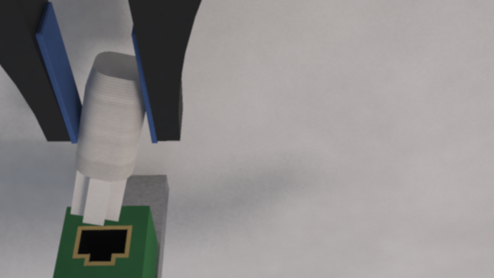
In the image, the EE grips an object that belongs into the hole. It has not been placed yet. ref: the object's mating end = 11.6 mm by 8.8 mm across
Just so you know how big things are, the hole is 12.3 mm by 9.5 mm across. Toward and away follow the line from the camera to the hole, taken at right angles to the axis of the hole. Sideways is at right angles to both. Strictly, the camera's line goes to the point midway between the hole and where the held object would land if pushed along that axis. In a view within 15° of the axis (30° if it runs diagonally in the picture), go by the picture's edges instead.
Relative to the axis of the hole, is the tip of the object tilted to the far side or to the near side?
near side
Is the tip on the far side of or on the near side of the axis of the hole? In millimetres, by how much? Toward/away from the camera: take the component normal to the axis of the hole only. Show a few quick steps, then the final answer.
Tip at (96, 209), hole at (102, 241)
Gap along the axis ≈ 14.5 mm
Pushed straight in, it lands at (106, 238)
Its miss has a component of 1.7 px to the far side
Scale that way ≈ 3.21 px/mm
Offset = 1.7 / 3.21 = 0.5 mm
Final answer: far side, 0.5 mm
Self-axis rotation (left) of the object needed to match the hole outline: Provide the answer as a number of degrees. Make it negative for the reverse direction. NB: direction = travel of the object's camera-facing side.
-1
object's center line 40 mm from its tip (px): (119, 78)
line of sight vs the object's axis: 45 degrees
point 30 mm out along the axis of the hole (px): (80, 175)
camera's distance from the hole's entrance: 18.7 cm
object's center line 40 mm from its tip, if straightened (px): (61, 102)
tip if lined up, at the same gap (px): (92, 212)
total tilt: 20 degrees
